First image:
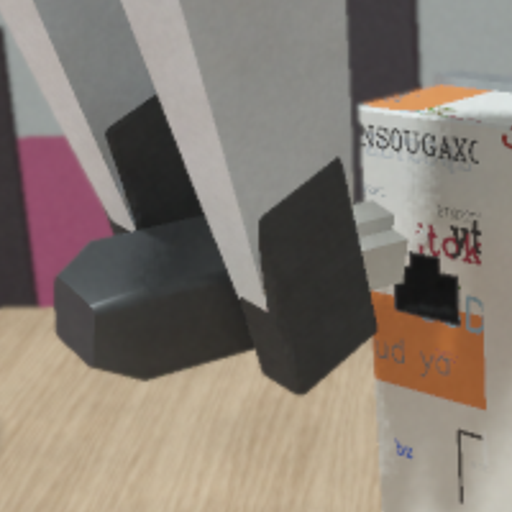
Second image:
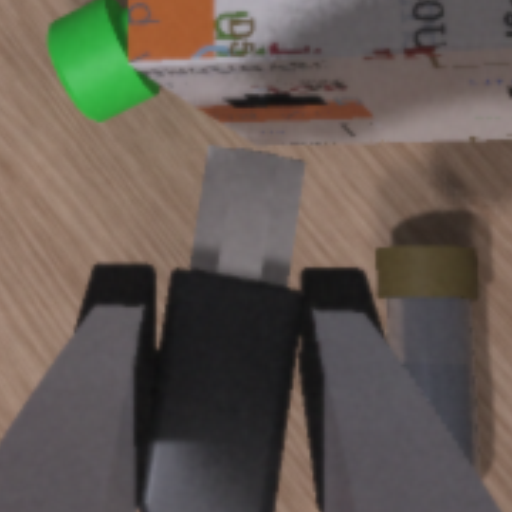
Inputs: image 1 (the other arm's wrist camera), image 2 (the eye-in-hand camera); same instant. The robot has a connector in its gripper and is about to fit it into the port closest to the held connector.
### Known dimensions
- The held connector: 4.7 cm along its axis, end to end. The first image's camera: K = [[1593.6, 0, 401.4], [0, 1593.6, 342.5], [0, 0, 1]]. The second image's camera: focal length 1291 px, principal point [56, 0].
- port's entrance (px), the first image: [426, 293]
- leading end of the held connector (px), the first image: [380, 242]
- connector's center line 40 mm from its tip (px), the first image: [125, 308]
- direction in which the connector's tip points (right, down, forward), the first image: [0.78, -0.24, 0.58]
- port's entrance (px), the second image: [275, 101]
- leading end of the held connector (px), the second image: [256, 155]
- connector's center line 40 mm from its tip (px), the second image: [205, 496]
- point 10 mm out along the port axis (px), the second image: [277, 178]
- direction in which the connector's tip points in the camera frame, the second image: [0.18, -0.97, 0.19]
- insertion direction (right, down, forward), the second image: [0.03, -0.97, 0.25]
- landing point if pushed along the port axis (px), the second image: [255, 88]
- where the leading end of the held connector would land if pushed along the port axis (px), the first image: [420, 229]
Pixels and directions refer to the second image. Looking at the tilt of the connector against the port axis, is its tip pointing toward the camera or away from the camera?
toward
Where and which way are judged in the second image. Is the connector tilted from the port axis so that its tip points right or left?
right
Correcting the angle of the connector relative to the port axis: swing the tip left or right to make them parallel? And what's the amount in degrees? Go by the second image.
left, 9°
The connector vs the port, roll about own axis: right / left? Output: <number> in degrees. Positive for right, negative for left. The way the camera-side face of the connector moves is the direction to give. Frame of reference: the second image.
14
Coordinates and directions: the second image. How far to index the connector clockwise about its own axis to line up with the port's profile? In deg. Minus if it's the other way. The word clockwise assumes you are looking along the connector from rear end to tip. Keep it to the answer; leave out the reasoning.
-14
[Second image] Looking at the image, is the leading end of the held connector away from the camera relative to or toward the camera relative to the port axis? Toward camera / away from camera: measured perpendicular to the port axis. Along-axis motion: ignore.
toward
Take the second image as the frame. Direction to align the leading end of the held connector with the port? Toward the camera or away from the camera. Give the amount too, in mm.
away, 9.2 mm
